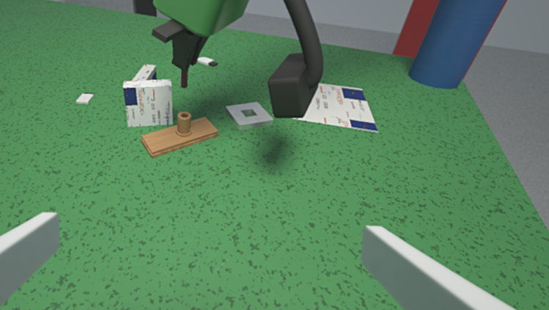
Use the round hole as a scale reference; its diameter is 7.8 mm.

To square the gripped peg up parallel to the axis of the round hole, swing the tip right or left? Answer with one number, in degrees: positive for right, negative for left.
0
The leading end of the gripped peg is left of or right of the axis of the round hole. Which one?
left
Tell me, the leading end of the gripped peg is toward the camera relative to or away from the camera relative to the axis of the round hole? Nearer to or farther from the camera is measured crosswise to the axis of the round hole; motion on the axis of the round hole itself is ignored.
away
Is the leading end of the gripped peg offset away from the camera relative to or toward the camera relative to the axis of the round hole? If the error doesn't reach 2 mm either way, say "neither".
away
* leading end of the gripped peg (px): (184, 87)
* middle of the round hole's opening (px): (184, 115)
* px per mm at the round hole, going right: 0.9
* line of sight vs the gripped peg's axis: 59°
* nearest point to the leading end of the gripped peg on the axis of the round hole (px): (185, 92)
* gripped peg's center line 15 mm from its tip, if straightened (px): (184, 74)
